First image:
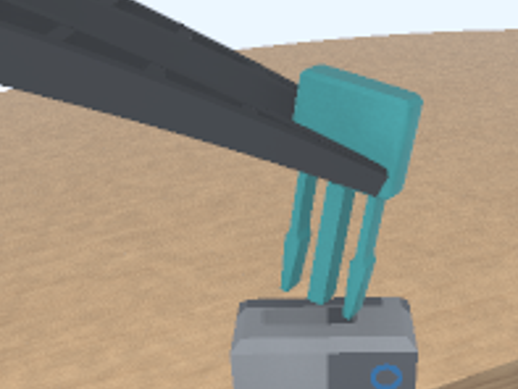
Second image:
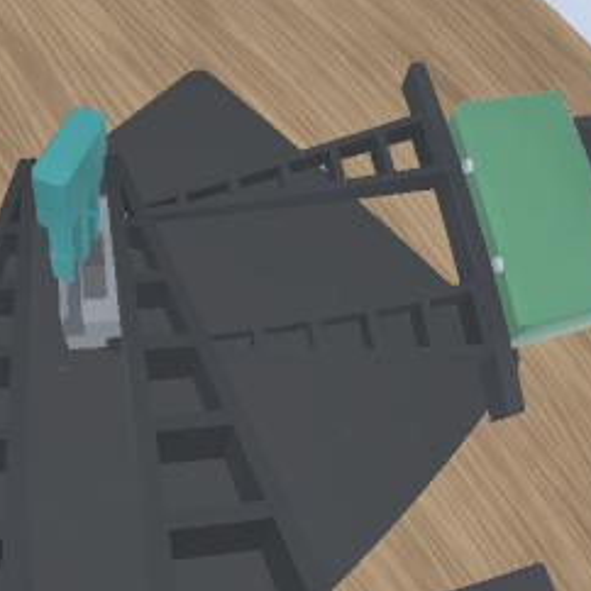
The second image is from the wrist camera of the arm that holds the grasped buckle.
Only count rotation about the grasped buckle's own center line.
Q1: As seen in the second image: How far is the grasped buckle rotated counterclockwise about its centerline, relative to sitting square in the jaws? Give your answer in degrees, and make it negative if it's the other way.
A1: -29
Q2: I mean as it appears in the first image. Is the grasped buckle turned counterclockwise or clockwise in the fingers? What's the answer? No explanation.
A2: clockwise
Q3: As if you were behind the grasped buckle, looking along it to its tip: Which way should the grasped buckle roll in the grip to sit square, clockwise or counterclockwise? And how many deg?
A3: 29° counterclockwise
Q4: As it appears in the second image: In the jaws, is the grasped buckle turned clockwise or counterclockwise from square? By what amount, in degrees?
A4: 29° clockwise
